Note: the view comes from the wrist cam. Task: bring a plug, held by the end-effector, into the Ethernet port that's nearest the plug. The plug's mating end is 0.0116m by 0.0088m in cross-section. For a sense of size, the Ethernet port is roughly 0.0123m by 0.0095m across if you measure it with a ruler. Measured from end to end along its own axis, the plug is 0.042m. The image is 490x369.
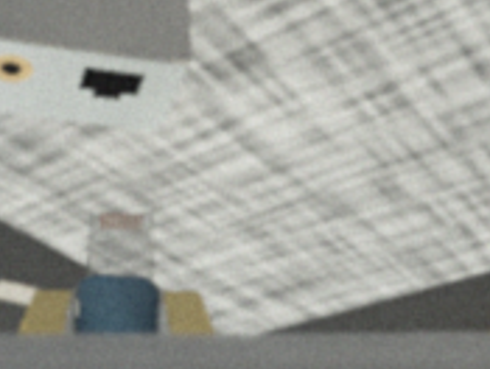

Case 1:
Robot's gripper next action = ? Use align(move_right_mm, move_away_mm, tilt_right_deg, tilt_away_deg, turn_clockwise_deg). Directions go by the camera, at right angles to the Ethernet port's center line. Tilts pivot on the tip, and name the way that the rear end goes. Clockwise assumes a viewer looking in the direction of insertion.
align(-1.9, 1.1, 2, 2, 12)
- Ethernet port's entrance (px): [111, 81]
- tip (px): [121, 220]
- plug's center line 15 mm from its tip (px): [118, 292]
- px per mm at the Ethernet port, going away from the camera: 3.1
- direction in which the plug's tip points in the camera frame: [0.04, -0.90, 0.44]
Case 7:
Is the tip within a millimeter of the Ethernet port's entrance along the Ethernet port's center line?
no
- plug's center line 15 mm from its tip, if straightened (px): [122, 293]
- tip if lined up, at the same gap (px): [111, 222]
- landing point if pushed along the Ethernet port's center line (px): [121, 78]
